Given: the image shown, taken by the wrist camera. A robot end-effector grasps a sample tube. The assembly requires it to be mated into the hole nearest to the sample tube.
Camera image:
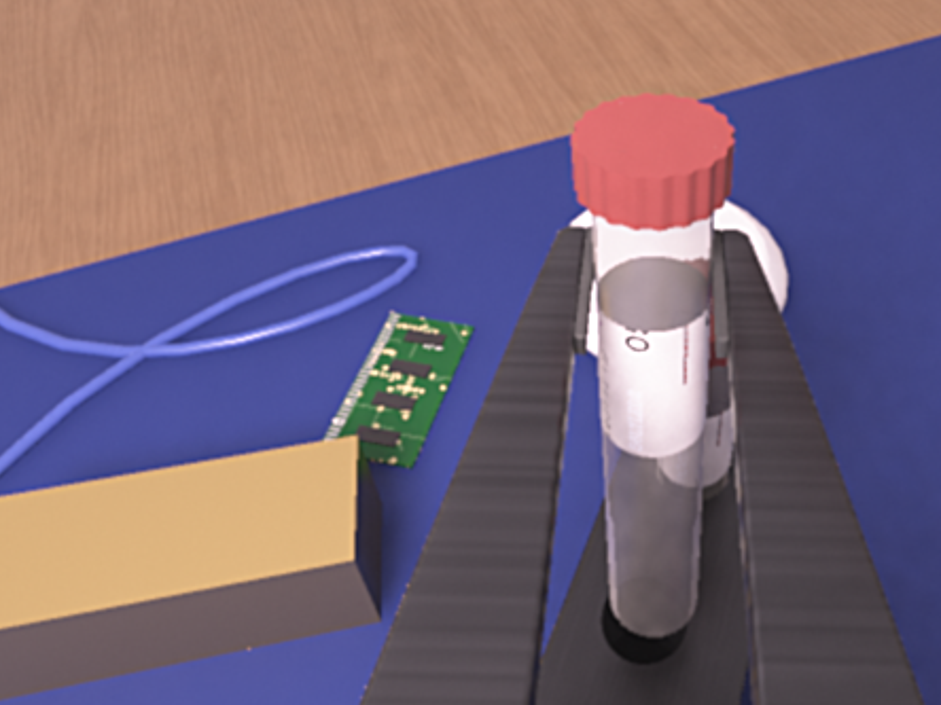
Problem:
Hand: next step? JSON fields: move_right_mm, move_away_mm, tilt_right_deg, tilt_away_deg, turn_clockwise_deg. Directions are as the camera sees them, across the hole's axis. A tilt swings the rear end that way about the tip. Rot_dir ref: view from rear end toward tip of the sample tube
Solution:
{"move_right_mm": -2.0, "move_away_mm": 0.2, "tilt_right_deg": 1, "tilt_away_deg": -7, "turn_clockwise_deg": 0}

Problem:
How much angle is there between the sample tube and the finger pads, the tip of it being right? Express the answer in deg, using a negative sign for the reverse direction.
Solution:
1

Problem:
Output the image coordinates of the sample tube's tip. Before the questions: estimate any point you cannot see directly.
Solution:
(653, 597)

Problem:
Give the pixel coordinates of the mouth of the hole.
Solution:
(644, 619)

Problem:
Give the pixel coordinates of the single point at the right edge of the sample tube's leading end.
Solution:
(692, 597)

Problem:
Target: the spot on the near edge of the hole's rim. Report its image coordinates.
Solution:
(643, 664)

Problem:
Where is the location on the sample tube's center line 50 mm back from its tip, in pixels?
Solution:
(653, 443)

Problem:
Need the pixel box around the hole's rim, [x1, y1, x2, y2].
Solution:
[601, 576, 687, 664]

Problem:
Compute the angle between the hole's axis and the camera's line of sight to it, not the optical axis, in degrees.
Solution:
23 degrees

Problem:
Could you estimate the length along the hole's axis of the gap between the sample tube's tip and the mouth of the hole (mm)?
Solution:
12 mm

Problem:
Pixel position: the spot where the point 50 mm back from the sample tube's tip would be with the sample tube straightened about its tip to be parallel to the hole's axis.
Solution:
(656, 473)

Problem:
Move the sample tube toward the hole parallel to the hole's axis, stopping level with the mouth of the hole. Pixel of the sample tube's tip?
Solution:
(653, 619)
